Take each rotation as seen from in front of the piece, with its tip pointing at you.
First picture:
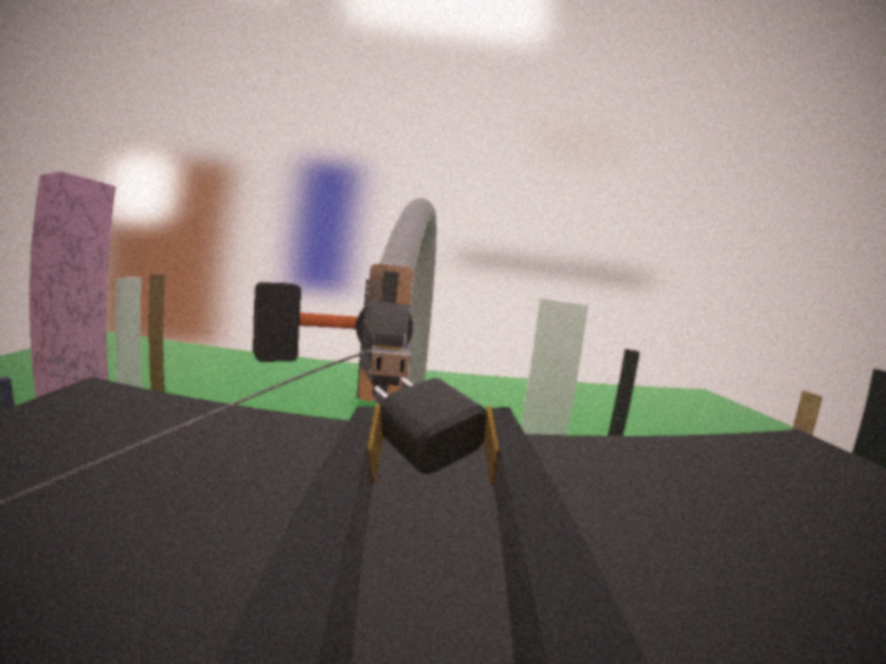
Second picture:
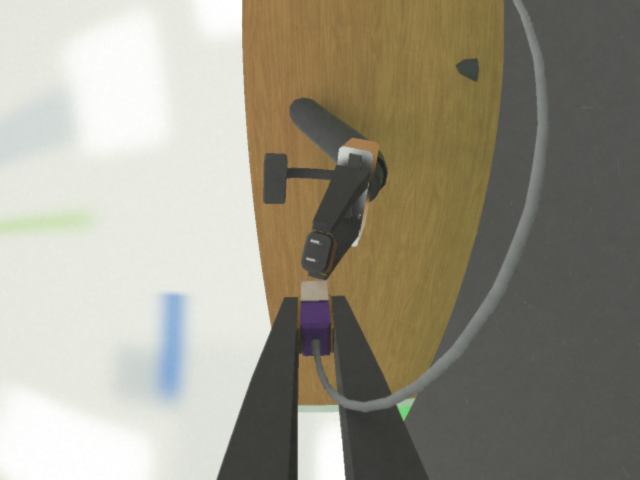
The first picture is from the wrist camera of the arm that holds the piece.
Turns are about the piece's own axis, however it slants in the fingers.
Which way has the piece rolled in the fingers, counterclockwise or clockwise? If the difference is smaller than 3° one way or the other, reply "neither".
neither

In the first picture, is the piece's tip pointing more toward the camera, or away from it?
away
